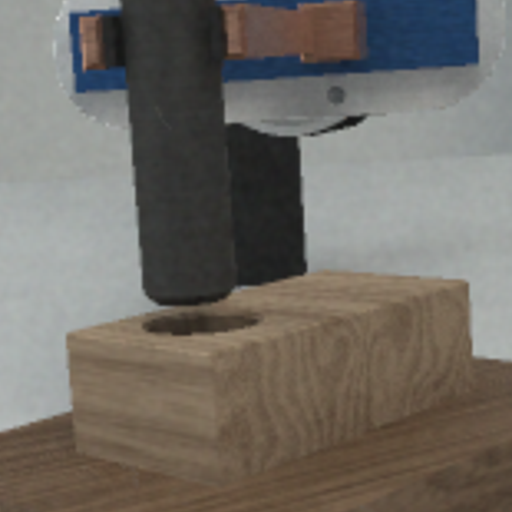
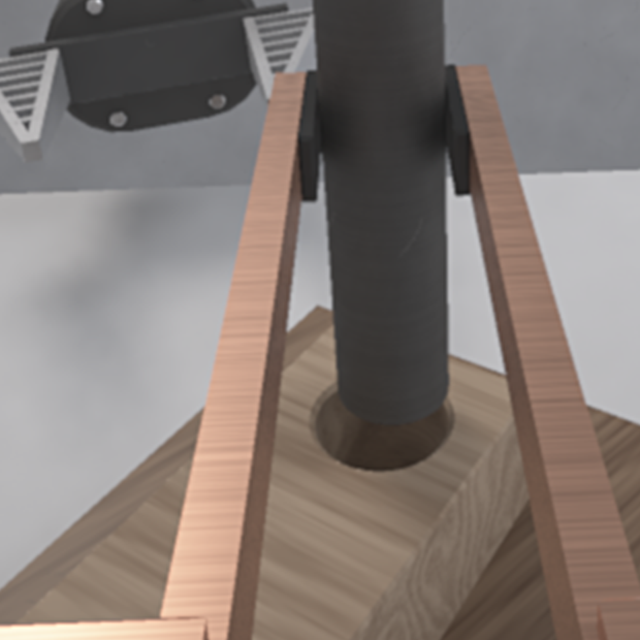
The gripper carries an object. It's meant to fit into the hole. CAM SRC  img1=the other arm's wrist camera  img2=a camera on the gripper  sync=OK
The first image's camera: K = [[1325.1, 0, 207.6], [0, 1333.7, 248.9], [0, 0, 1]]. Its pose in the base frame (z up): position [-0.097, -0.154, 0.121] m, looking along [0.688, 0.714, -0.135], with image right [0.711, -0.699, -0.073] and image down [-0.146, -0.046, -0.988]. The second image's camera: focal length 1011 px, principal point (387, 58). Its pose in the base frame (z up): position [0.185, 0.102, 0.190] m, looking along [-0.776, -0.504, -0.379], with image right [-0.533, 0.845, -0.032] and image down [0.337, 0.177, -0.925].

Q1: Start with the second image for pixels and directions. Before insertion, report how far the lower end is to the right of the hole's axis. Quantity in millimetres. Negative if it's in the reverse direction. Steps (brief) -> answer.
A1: Lower end at (393, 394), hole at (381, 416)
Gap along the axis ≈ 4.5 mm
Pushed straight in, it lands at (394, 416)
Its miss has a component of 12.7 px right
Scale that way ≈ 6.1 px/mm
Offset = 12.7 / 6.1 = 2.1 mm
Answer: 2.1

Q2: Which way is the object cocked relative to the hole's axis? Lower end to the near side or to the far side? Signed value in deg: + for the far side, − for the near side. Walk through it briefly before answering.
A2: If it were straight, the object would be seen about 49° from end-on
It's seen about 50° from end-on
Its upper end leans 50 - 49 = 1° to the far side, so its lower end points to the near side
Answer: -1
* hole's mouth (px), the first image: (203, 322)
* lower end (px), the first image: (190, 299)
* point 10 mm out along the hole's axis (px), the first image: (199, 270)
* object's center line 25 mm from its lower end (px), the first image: (181, 169)
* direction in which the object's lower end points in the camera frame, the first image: [0.07, 0.99, 0.14]
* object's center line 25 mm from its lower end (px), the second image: (388, 263)
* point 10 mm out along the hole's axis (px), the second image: (379, 367)
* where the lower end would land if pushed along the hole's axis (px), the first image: (192, 322)
